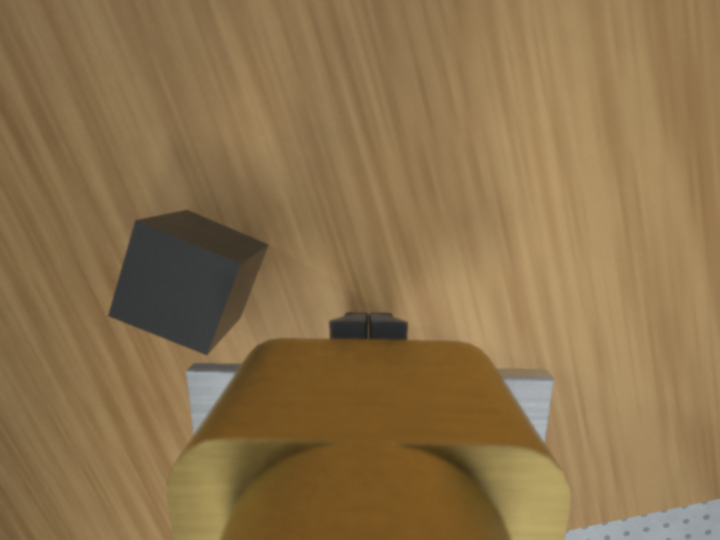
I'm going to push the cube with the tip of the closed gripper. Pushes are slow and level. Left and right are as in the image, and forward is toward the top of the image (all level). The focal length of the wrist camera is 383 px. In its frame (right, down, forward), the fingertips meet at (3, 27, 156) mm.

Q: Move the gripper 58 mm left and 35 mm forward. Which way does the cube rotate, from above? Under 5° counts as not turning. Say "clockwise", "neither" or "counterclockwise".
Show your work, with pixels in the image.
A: The push goes from (368, 335) to (219, 250).
In the image, it goes mostly left.
The center of mass is at (196, 276). Projected to the push's height, it's at (202, 273).
The push's line passes above the center of mass.
Pushing left, above the center of mass, turns it counterclockwise.
Answer: counterclockwise
